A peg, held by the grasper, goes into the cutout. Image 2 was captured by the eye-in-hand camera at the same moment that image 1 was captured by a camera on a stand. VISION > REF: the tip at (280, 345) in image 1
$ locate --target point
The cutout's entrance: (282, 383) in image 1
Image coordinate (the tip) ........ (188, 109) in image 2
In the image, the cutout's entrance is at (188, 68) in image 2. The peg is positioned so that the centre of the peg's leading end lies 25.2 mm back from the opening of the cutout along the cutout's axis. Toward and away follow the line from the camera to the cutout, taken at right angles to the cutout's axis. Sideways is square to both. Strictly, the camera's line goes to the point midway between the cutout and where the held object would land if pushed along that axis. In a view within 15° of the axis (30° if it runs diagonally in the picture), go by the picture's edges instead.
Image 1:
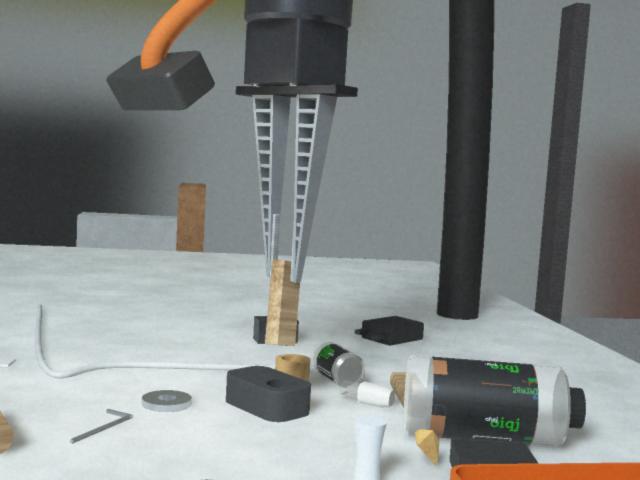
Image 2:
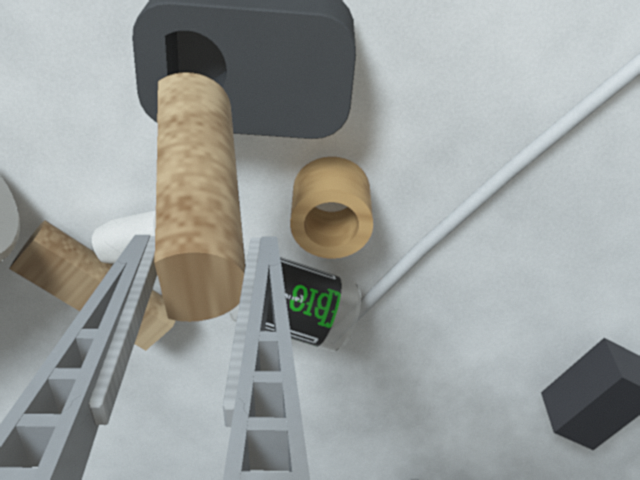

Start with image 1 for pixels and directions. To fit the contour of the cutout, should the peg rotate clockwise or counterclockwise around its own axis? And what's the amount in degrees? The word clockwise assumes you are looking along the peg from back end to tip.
clockwise, 4 deg
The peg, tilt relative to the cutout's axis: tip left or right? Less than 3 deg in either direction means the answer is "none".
none
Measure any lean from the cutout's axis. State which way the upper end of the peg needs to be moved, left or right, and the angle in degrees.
Left, 2 degrees
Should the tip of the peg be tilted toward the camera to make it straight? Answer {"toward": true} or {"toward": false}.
{"toward": false}
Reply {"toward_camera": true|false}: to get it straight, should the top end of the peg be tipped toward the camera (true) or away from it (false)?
{"toward_camera": true}
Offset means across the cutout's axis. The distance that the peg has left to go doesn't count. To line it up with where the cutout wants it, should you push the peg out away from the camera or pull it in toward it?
Pull in
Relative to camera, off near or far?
Far
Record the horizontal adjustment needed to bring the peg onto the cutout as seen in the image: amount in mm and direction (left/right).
2.7 mm right
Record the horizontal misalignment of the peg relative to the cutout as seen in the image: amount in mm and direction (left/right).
2.7 mm left
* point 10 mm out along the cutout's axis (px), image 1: (282, 368)
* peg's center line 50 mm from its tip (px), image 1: (286, 270)
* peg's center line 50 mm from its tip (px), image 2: (192, 266)
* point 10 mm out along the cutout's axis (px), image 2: (182, 82)
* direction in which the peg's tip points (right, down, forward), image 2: [-0.15, -0.73, 0.66]
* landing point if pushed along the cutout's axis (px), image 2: (204, 69)
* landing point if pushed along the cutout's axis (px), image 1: (278, 382)
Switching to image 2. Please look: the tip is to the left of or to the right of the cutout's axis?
right
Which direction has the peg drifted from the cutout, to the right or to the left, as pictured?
It has drifted to the right.
